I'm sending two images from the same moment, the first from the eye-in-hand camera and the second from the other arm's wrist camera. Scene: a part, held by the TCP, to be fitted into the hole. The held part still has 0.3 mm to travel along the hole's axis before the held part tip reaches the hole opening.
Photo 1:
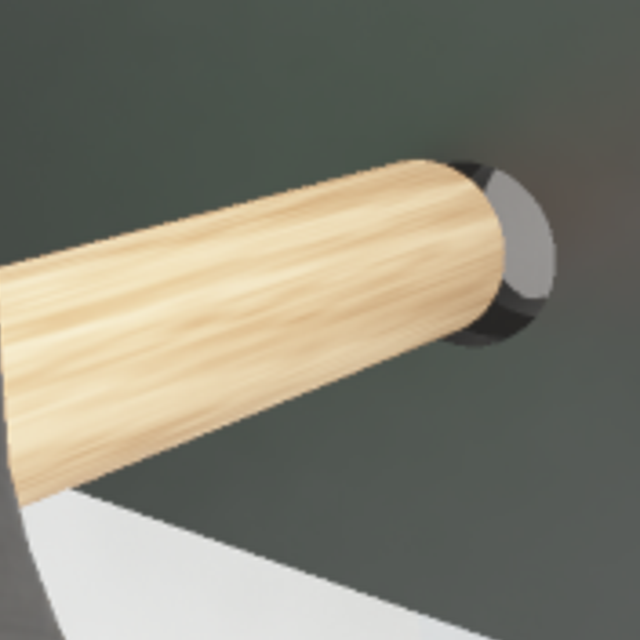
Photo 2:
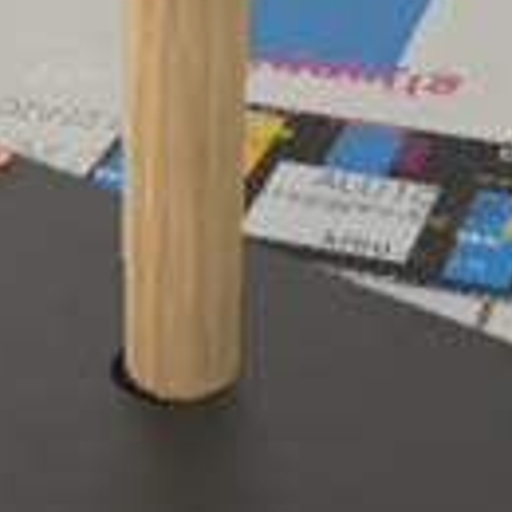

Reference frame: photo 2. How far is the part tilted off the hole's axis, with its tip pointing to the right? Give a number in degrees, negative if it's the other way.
-1

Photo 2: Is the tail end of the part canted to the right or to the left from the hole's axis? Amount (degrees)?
1° right

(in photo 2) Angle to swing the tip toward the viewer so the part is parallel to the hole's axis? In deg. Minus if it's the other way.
0

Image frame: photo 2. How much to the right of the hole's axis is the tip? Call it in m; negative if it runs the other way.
0.0020

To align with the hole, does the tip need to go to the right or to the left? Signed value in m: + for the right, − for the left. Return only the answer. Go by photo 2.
-0.0020

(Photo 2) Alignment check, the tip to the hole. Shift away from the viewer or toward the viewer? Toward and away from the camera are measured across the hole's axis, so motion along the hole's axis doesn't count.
Away

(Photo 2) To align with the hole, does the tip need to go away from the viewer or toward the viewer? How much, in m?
0.0020 m away
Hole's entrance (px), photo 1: (464,255)
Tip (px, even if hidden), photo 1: (432,244)
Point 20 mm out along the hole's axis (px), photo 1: (339,296)
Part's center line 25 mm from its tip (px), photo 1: (266,300)
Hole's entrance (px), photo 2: (167,368)
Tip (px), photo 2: (183,375)
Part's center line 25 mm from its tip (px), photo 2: (183,211)
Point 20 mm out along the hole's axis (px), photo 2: (164,239)
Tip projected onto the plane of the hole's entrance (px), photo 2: (183,377)
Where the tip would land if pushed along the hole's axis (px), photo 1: (434,244)

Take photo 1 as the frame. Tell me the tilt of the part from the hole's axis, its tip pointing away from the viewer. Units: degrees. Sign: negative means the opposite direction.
-1

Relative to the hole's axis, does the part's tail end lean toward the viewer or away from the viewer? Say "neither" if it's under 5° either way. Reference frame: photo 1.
neither
